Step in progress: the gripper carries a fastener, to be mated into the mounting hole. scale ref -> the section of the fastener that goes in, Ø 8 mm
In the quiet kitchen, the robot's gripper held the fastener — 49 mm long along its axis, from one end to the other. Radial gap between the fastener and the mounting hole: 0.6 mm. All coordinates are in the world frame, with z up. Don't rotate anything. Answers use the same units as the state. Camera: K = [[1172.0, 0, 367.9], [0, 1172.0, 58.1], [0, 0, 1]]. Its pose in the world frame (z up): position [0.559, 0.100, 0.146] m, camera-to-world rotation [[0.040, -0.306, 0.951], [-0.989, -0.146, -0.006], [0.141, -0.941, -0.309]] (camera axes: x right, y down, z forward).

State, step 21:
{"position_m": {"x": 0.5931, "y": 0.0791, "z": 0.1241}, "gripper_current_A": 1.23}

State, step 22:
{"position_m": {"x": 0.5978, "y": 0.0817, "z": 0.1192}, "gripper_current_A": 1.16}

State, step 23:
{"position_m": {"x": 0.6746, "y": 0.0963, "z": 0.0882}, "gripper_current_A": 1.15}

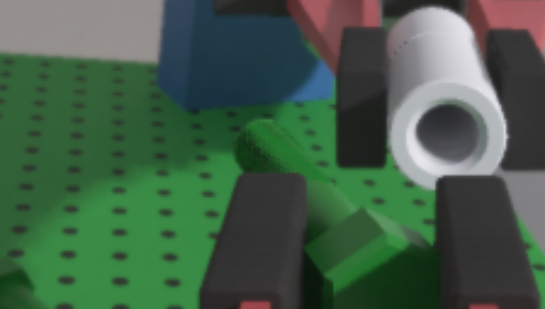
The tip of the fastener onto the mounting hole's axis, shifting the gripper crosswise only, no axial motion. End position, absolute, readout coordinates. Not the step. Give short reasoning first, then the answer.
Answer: Now at {"x": 0.6746, "y": 0.0963, "z": 0.0882}
Move by {"x": 0.0007, "y": -0.0254, "z": 0.0021}
x: 0.6746 + 0.0007 = 0.6753
y: 0.0963 - 0.0254 = 0.0709
z: 0.0882 + 0.0021 = 0.0903
=> {"x": 0.6753, "y": 0.0709, "z": 0.0903}
